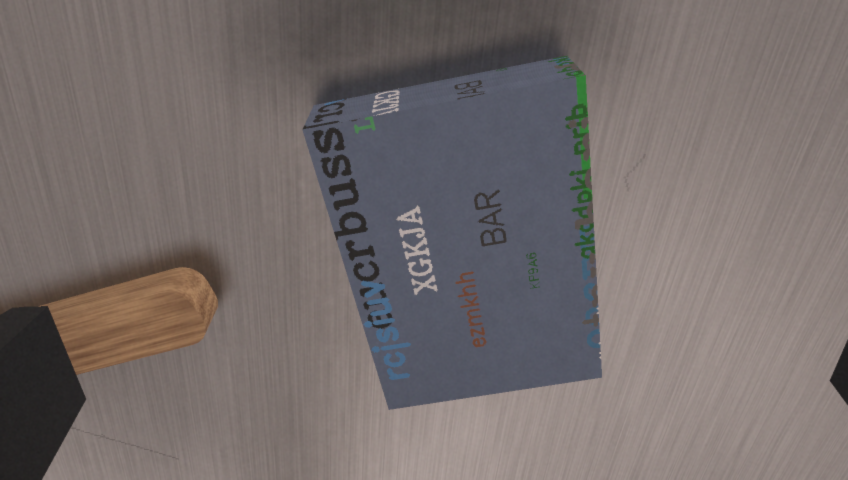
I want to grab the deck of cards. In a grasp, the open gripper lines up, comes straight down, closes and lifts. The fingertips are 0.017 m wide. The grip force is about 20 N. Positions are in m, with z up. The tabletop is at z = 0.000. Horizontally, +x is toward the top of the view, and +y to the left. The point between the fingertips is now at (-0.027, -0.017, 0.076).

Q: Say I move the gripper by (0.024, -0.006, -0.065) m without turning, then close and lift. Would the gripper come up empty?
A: Yes

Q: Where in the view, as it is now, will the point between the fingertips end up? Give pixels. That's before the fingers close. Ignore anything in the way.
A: (473, 53)
